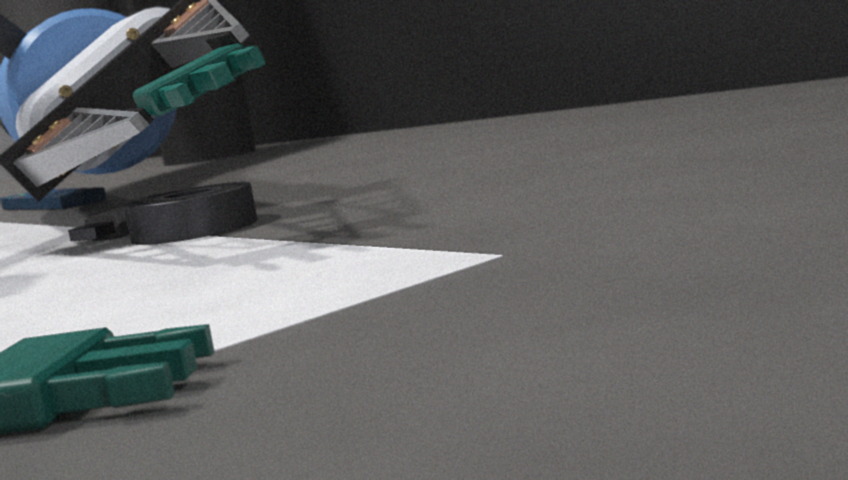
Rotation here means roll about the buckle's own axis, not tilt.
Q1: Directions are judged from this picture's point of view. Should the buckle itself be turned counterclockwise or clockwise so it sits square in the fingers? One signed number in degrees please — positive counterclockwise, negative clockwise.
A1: +14
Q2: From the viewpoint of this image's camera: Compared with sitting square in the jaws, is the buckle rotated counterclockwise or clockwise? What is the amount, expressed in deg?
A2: 14 deg clockwise
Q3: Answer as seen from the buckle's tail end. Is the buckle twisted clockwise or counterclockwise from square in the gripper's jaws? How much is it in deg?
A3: 14 deg counterclockwise
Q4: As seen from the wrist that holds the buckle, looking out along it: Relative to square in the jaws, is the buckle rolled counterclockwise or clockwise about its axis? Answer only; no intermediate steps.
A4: Counterclockwise
